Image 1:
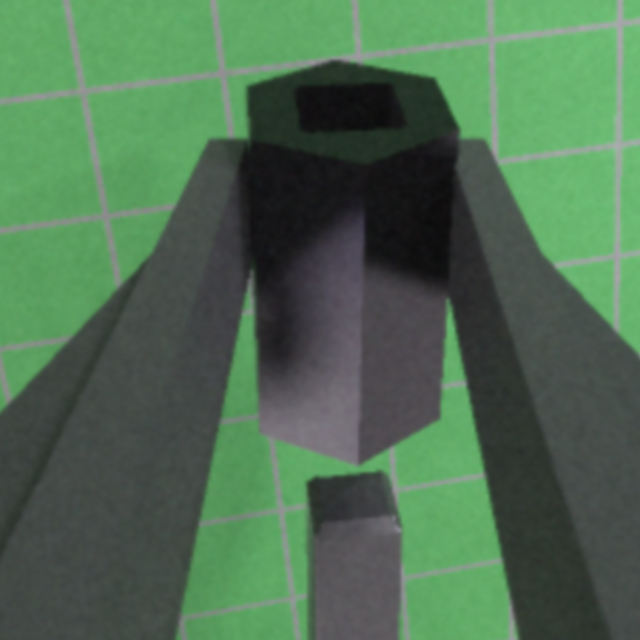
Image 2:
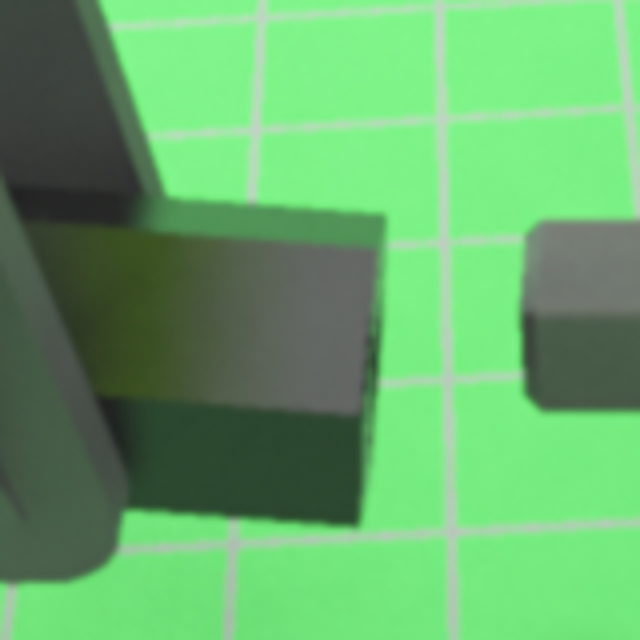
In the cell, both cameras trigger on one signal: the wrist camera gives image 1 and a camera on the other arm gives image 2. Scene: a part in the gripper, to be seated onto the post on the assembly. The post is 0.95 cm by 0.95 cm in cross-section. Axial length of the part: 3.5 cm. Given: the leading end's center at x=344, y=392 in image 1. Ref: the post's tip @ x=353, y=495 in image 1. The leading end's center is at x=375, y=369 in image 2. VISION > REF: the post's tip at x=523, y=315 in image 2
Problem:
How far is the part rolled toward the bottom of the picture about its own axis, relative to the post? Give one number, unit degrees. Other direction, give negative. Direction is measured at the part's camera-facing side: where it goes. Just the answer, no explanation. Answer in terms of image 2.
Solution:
1
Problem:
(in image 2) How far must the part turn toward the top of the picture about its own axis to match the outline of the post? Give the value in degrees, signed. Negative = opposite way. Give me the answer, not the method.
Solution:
1
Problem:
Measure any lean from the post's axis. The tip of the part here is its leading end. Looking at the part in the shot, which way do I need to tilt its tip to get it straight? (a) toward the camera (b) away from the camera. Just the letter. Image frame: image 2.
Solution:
a
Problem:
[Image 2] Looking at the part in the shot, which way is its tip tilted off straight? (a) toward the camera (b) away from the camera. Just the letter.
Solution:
b
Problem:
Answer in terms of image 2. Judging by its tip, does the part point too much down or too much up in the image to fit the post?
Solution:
down
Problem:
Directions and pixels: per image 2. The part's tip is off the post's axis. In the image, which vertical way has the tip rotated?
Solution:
Down
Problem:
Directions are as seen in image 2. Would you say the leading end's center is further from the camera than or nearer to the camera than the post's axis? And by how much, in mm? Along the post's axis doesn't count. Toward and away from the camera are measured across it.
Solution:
2.9 mm further
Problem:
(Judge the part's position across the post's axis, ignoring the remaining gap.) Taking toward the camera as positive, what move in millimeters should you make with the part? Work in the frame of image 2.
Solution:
2.9 mm
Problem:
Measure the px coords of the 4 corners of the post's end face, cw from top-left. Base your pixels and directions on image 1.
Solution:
x=313, y=474, x=382, y=468, x=395, y=518, x=321, y=525
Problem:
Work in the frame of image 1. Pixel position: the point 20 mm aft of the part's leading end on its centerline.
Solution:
x=346, y=240
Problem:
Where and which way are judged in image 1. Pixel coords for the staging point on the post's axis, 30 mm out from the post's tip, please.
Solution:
x=355, y=251
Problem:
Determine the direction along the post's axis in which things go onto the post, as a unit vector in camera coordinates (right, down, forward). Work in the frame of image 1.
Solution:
[-0.01, 0.94, 0.35]
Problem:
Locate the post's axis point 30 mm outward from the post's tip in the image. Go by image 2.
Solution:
x=74, y=314
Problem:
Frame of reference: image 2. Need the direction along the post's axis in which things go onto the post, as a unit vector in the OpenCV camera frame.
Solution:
[1.00, 0.01, -0.10]
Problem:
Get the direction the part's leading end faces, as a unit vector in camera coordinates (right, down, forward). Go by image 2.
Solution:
[1.00, 0.08, -0.01]
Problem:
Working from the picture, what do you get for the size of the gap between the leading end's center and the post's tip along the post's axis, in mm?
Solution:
10.1
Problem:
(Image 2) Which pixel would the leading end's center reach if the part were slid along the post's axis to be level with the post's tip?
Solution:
x=525, y=370
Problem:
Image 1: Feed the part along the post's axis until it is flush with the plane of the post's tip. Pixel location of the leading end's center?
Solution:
x=343, y=467
